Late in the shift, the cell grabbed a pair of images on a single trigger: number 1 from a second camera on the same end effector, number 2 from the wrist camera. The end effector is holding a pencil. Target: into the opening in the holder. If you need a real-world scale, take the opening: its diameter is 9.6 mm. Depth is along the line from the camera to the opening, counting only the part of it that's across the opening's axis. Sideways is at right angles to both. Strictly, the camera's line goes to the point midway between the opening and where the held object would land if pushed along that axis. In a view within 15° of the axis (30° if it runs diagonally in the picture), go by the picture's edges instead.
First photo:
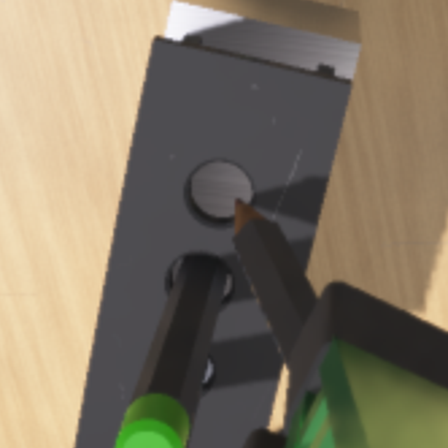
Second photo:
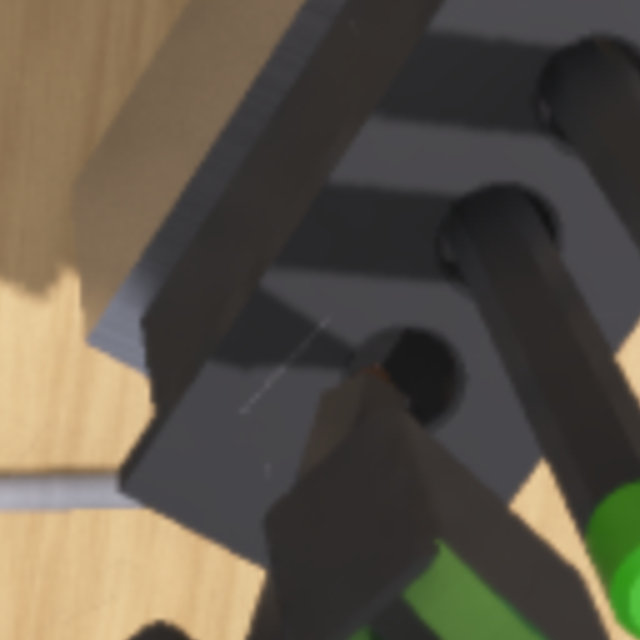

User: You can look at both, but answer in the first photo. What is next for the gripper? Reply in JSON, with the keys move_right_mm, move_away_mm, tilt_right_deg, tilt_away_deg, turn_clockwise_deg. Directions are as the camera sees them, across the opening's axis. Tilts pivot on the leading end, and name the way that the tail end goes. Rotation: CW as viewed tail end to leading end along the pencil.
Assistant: {"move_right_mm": -2.9, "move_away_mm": 0.1, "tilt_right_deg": -15, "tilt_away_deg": -1, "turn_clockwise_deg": 0}
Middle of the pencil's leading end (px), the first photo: (237, 200)
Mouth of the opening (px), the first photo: (219, 194)
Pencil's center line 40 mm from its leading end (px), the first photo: (292, 311)
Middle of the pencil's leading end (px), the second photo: (376, 368)
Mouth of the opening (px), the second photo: (403, 384)
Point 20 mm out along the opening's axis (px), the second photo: (440, 489)
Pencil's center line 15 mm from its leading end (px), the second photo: (365, 413)
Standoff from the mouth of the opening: 0.3 mm
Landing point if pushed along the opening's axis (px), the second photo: (376, 366)
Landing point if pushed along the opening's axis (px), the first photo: (238, 199)
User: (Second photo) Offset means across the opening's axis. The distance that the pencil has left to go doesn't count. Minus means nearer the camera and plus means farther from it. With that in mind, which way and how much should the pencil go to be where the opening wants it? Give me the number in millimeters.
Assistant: +2.4 mm
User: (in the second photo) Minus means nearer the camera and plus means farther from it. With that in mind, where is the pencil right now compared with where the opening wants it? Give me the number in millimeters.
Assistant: -2.4 mm
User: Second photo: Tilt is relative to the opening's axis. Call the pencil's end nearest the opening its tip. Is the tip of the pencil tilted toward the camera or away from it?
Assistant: away
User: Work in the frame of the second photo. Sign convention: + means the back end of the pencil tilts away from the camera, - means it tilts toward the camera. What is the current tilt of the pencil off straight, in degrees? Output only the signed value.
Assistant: -13
